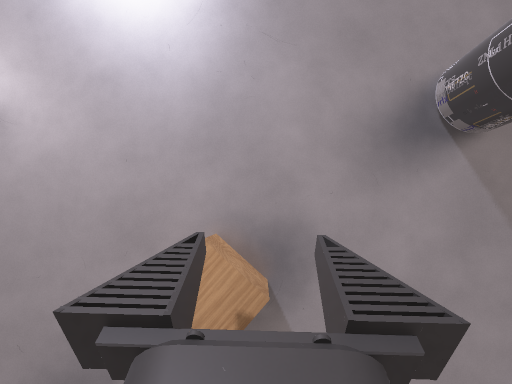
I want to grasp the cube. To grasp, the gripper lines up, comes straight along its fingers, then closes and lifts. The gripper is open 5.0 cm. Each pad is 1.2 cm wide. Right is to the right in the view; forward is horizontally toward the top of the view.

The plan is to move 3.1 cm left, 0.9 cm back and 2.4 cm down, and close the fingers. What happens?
It slips out of the fingers as they lift.

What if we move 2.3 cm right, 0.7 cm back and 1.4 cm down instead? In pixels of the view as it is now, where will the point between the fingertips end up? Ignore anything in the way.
[307, 256]

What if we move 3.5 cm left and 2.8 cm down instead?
[197, 238]

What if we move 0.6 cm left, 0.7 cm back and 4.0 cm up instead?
[241, 278]
